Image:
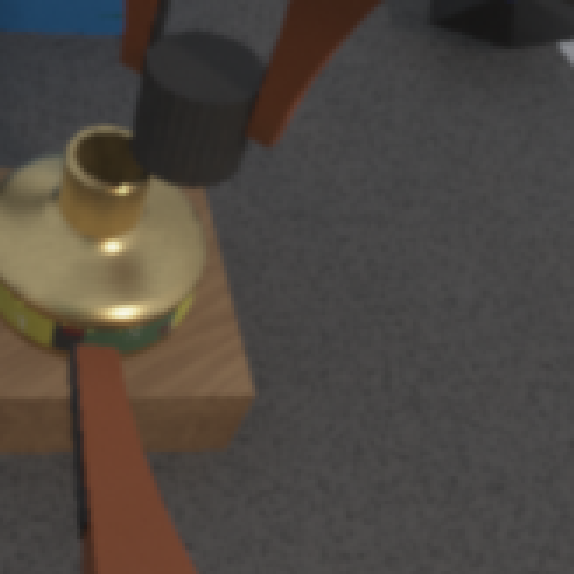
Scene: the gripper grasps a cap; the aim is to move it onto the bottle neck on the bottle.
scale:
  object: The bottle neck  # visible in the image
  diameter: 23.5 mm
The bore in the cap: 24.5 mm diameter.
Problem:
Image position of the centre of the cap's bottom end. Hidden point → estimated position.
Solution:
(185, 149)

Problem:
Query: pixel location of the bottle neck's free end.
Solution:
(110, 156)

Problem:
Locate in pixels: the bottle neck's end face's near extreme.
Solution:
(102, 186)

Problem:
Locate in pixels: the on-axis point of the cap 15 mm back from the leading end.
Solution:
(196, 104)

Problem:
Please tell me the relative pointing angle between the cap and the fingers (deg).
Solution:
4

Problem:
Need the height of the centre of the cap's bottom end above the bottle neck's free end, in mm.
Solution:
2.1

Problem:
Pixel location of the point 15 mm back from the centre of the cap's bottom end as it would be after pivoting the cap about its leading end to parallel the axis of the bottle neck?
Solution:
(198, 107)

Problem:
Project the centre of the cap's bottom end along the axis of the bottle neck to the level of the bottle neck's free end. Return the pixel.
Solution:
(183, 155)

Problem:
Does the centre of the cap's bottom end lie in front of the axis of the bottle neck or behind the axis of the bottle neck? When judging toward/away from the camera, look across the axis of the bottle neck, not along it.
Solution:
behind

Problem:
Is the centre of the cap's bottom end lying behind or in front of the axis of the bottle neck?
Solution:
behind

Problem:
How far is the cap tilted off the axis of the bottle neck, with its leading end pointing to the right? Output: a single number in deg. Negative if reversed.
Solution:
2

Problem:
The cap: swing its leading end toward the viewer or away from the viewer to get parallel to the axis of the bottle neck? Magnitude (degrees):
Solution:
3 degrees away

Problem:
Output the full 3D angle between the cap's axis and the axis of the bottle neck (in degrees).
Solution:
4
